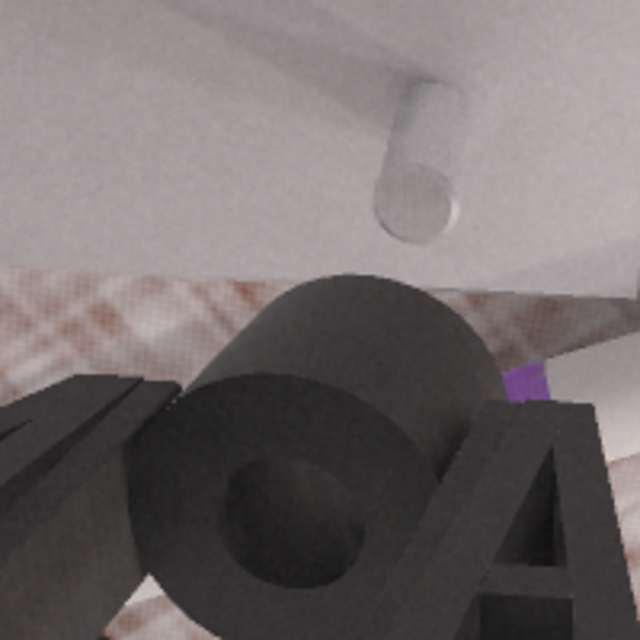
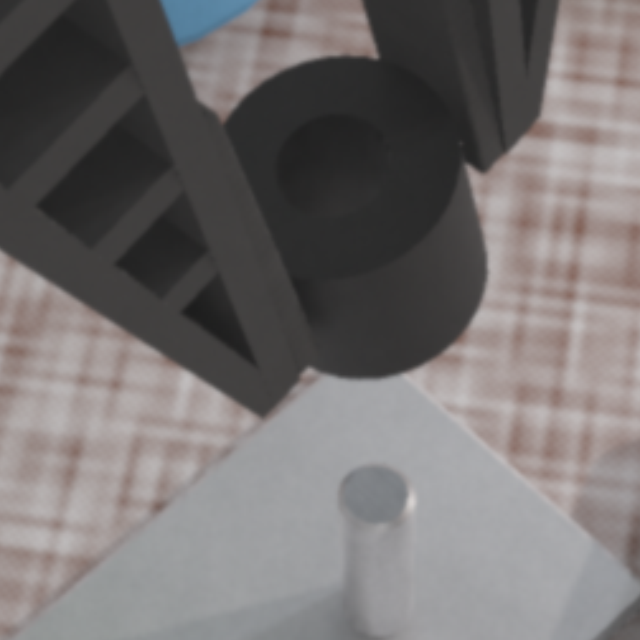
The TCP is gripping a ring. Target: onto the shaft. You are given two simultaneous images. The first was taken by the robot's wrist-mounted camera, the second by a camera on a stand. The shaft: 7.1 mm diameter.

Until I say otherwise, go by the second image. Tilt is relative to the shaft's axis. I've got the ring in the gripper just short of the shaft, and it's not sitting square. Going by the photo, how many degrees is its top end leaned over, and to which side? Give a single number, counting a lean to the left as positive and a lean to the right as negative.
9°
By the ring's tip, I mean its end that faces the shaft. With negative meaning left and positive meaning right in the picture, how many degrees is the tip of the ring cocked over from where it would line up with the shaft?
9°
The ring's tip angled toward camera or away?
away
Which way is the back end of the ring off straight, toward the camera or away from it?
Toward the camera, by 5°.
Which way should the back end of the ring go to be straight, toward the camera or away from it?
Away from the camera, by 5°.
